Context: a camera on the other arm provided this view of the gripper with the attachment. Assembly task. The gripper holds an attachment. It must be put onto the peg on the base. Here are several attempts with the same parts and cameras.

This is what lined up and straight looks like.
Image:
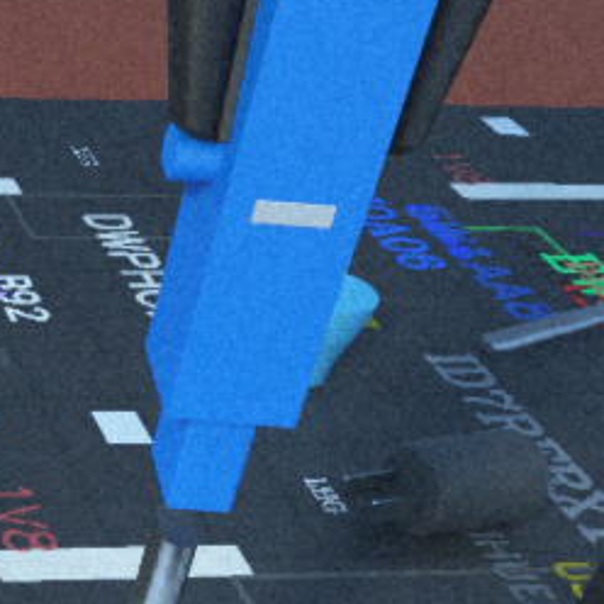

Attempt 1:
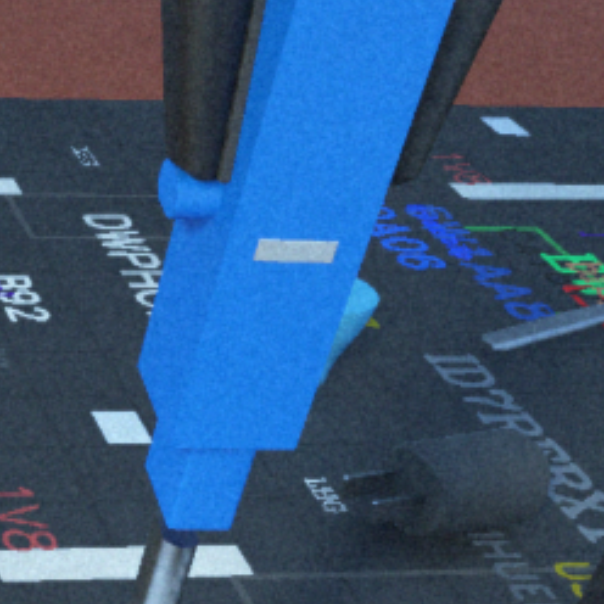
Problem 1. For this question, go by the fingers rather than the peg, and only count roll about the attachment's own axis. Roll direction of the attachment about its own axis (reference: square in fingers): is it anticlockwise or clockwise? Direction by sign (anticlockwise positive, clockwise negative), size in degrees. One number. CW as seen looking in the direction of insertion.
0

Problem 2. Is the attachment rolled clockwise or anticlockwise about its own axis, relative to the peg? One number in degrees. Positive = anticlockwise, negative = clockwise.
5

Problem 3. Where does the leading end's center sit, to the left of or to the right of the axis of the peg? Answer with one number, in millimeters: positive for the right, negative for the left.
0.2

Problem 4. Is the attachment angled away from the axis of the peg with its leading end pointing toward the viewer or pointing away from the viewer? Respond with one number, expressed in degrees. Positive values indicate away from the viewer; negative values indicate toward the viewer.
3

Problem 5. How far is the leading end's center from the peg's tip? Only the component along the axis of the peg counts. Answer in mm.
4.9 mm

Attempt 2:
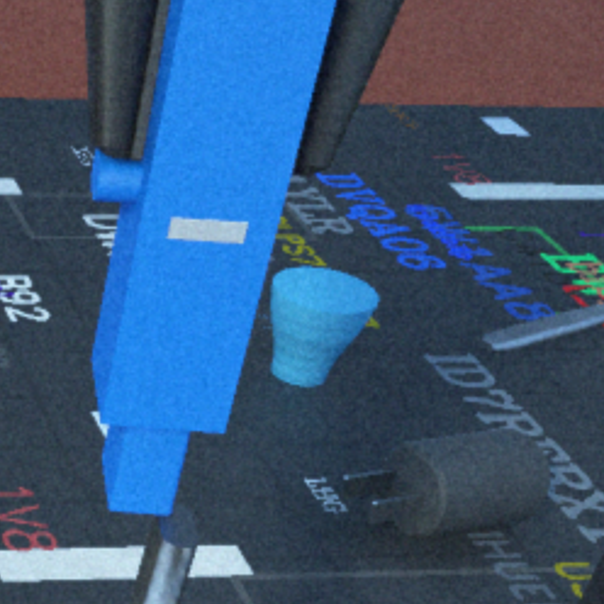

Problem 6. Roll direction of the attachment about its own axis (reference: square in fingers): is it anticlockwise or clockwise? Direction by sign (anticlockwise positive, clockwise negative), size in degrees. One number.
0

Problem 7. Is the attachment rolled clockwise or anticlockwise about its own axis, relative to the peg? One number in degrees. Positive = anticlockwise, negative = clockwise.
-3

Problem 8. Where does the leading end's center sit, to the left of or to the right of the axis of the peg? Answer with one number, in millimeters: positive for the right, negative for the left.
-7.9

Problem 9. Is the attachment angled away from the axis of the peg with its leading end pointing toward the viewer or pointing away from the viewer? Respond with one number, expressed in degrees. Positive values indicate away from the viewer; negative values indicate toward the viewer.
-1

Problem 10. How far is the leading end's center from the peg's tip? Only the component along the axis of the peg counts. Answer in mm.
0.5 mm

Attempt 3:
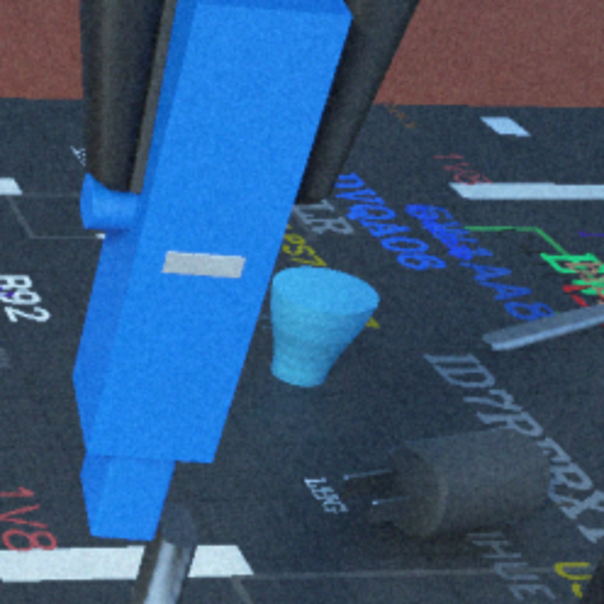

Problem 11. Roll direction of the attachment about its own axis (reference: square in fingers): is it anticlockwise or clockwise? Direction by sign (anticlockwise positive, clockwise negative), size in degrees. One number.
0

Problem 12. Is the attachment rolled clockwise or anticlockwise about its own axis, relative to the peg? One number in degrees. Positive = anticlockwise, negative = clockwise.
0

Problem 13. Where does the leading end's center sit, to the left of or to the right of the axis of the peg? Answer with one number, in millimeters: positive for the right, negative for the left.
-9.8

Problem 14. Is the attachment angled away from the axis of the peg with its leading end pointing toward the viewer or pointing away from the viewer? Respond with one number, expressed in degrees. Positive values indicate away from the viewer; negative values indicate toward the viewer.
2

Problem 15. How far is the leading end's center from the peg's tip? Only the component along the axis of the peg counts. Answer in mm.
0.5 mm
